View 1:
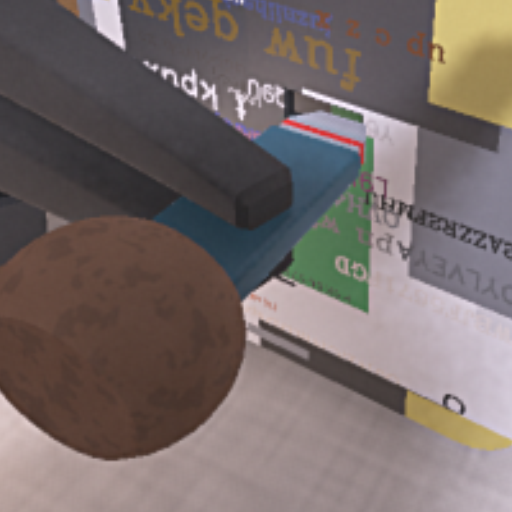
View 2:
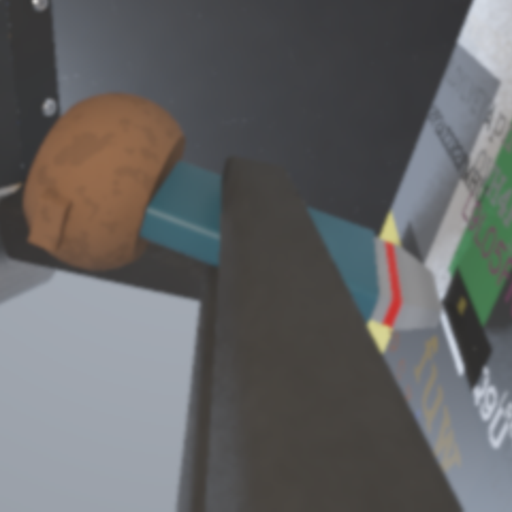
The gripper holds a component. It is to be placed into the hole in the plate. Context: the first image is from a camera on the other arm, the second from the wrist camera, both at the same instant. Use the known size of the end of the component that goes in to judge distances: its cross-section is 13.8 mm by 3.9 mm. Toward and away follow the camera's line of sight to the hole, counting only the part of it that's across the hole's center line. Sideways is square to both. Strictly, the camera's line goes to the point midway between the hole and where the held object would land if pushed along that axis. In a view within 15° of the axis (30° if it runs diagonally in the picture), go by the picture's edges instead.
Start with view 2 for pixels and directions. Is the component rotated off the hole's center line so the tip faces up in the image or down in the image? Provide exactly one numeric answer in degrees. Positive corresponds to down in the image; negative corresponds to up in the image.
2
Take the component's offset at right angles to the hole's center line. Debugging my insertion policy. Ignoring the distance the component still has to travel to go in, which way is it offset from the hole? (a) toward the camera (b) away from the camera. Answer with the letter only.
b
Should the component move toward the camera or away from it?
toward
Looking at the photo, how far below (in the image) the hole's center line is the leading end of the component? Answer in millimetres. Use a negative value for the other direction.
-1.8
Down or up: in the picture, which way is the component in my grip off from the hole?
up
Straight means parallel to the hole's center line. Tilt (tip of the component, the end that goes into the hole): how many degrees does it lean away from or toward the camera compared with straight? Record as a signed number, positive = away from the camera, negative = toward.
-3°
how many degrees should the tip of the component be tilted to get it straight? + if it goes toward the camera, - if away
-3°
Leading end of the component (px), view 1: [343, 124]
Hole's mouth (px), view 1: [322, 116]
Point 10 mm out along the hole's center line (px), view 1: [286, 143]
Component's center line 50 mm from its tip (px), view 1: [106, 341]
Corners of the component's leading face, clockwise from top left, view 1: [320, 111], [366, 124], [366, 137], [320, 123]
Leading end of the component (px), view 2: [434, 298]
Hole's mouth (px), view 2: [463, 323]
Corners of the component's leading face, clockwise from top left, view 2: [433, 272], [443, 311], [436, 327], [427, 286]
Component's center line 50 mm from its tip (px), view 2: [101, 173]
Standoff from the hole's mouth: 2.1 mm
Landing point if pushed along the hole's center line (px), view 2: [449, 303]
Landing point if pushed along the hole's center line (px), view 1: [350, 118]
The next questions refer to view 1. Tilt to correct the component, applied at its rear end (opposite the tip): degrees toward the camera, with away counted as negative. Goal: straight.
-2°
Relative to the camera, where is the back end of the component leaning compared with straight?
Toward the camera
